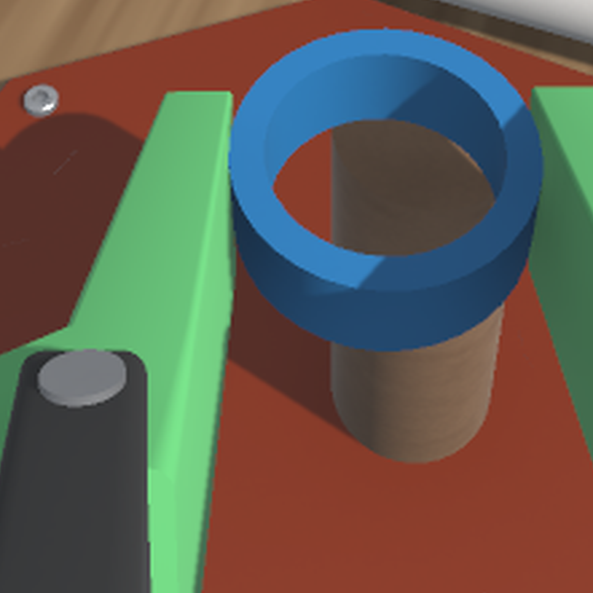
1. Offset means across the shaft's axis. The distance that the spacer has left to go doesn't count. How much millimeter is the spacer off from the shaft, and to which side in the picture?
4.0 mm to the left

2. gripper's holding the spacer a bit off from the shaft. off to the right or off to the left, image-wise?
to the left

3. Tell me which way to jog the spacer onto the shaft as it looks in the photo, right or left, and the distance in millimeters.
Right, 4.0 millimeters

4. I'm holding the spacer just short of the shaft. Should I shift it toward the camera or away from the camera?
I should shift it away from the camera.

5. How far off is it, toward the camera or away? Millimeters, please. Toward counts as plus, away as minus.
+15.4 mm

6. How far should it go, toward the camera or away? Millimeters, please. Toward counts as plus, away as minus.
-15.4 mm
